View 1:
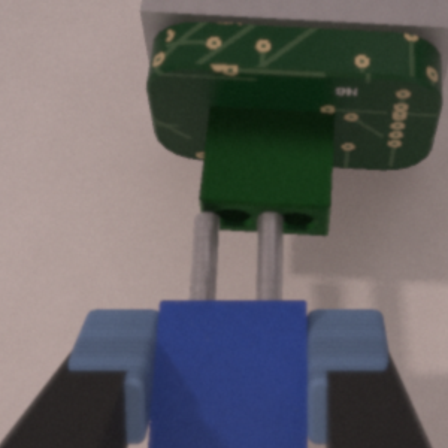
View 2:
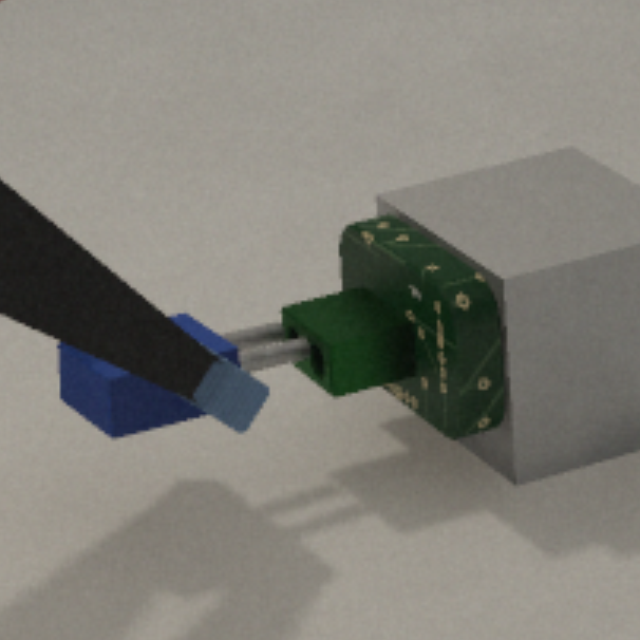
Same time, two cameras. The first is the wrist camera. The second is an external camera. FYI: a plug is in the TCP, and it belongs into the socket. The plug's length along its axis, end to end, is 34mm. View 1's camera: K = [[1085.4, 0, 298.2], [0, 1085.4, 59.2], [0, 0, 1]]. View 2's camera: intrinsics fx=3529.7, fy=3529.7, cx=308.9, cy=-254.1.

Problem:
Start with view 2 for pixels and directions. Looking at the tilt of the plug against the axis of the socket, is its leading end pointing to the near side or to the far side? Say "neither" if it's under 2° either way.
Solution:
Far side
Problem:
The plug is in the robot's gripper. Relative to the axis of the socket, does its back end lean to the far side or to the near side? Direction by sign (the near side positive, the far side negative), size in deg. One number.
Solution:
4
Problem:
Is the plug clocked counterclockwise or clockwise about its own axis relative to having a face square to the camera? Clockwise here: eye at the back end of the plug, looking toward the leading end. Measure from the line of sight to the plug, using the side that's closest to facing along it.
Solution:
Clockwise
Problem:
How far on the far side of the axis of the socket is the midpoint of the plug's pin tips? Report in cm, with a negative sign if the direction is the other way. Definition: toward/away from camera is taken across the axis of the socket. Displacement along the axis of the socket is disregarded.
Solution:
0.25
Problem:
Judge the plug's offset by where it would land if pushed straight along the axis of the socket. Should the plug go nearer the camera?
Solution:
Yes
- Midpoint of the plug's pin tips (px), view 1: (238, 218)
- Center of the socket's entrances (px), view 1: (265, 219)
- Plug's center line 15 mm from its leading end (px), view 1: (234, 331)
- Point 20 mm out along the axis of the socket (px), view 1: (252, 375)
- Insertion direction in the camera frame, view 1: [0.05, -0.82, 0.56]
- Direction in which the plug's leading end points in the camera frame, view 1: [0.00, -0.80, 0.60]
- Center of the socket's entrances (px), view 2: (305, 352)
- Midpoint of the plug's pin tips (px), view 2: (292, 339)
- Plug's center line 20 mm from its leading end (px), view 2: (171, 369)
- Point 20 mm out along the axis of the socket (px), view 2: (180, 385)
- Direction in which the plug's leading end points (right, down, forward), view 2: [0.88, -0.14, 0.46]
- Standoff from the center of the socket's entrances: 0.05 cm
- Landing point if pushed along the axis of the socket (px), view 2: (295, 338)
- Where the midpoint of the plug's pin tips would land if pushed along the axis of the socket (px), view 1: (239, 215)
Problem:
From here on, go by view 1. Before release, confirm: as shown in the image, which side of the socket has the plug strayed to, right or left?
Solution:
Left
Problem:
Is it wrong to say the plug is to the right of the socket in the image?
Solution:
Yes
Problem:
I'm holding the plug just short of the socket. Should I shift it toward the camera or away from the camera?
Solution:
I should shift it away from the camera.
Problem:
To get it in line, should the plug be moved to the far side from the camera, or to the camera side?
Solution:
To the far side from the camera, 0.8 mm.
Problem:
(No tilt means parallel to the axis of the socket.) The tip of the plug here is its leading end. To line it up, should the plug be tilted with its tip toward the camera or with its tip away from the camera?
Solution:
Tilt it 3° with its tip toward the camera.
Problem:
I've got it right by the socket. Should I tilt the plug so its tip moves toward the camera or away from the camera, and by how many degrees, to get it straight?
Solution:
Tip toward the camera, 3°
